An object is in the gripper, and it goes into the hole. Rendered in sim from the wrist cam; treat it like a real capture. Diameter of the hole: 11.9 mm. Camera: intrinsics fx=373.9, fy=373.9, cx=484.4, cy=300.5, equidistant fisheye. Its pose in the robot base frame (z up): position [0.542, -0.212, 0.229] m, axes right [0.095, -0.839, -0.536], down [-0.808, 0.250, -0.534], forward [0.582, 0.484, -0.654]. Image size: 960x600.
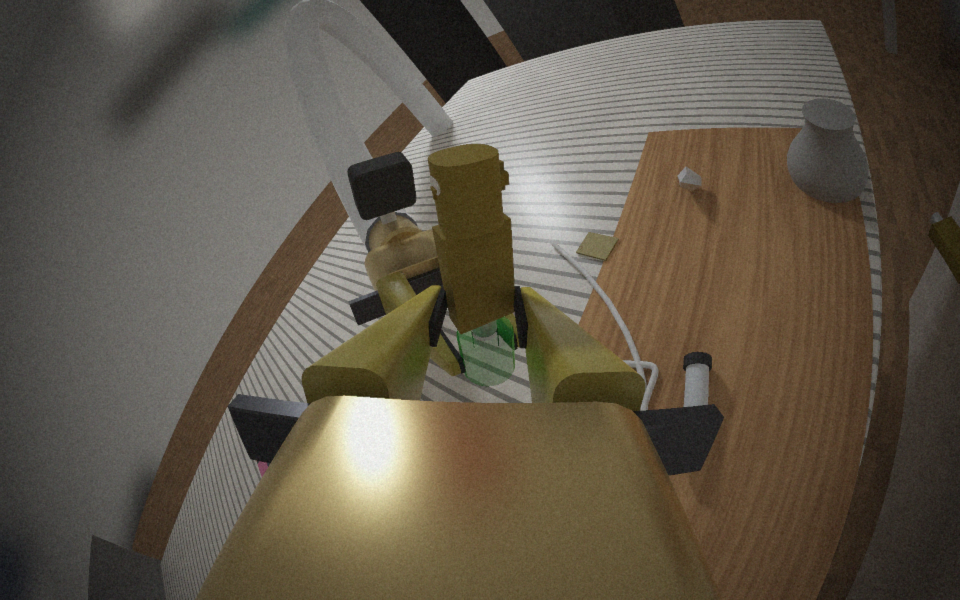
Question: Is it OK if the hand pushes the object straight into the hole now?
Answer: Yes. It's lined up and straight, so slide it straight in.
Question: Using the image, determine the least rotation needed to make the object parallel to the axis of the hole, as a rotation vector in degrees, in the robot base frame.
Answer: [0, 0, 0]
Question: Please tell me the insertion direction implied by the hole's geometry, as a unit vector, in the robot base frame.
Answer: [-0.23, 0.43, -0.87]
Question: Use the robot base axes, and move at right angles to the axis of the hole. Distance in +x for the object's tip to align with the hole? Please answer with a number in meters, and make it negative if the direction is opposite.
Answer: -0.0002
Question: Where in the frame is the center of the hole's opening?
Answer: [484, 331]
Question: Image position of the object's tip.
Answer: [484, 328]
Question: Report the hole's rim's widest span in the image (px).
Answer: 27
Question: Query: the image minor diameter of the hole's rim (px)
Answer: 19
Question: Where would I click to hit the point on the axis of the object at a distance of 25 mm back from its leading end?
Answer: [478, 284]
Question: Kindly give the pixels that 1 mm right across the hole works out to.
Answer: 2.3
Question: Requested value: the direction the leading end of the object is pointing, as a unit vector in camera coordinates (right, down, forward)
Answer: [0.09, 0.76, 0.65]
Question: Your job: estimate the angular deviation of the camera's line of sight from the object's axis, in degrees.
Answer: 45
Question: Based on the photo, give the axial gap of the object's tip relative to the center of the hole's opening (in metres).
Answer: 0.0014
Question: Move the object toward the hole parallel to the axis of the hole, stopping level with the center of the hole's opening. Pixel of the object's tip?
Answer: [484, 330]
